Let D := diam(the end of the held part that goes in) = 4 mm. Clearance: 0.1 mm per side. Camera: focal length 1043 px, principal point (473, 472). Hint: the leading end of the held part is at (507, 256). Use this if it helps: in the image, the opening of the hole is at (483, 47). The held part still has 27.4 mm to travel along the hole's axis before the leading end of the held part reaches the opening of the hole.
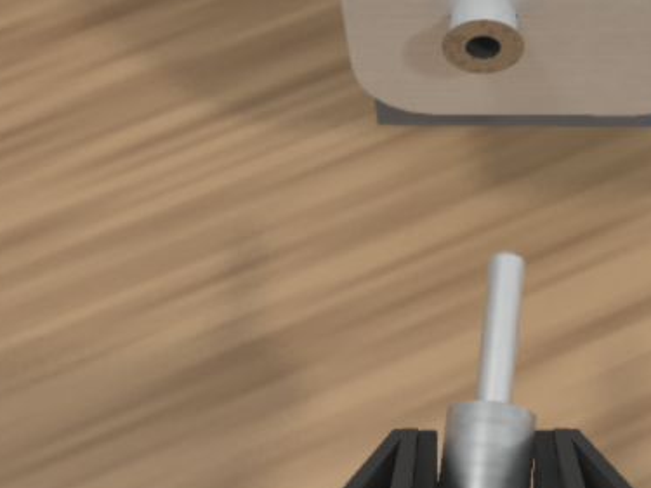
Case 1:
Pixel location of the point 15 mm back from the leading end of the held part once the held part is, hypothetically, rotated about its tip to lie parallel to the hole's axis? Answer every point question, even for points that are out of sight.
(508, 386)

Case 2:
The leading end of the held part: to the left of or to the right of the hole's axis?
right

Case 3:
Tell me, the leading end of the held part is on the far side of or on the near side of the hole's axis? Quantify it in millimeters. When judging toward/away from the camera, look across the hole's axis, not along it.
near side, 0.8 mm

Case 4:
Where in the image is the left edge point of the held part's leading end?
(495, 255)

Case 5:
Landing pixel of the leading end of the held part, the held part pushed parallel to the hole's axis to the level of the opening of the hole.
(505, 42)

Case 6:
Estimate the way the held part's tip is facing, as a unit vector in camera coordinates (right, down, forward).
[0.10, -0.97, 0.22]

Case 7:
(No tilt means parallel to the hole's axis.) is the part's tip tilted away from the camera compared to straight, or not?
no

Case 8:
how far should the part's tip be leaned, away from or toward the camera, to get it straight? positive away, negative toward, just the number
+2°
